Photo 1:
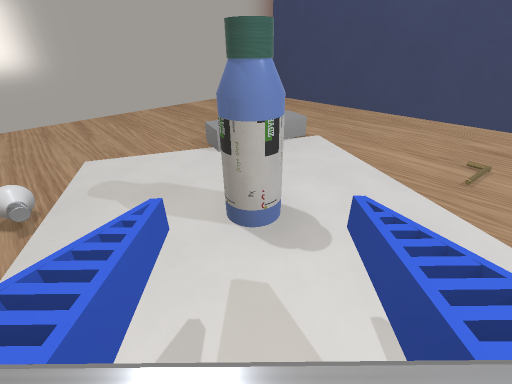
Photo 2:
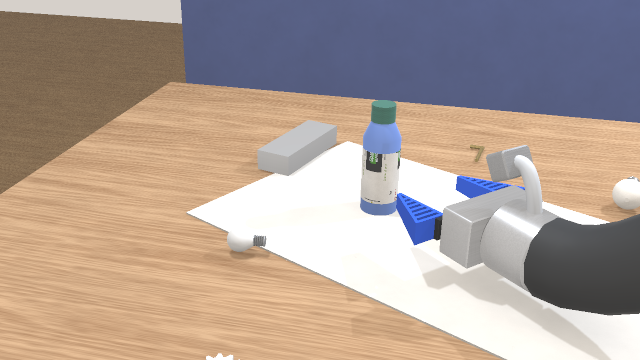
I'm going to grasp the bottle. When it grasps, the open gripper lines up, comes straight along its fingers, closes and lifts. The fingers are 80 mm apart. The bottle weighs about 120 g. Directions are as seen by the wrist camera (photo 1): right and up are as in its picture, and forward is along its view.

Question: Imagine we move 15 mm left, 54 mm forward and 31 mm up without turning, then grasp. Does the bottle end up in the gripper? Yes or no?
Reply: No

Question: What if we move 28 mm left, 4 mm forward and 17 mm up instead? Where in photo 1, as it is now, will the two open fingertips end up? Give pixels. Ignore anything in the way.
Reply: (106, 175) and (283, 173)

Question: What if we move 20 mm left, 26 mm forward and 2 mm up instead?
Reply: (145, 207) and (294, 205)
